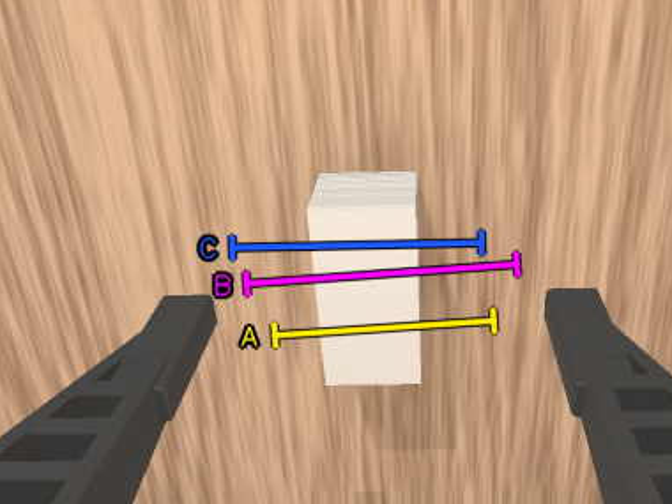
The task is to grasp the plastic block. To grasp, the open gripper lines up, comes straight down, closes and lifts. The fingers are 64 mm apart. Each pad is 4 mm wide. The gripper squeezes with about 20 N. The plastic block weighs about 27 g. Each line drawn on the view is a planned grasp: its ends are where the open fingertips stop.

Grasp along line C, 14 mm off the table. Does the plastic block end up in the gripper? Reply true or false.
true
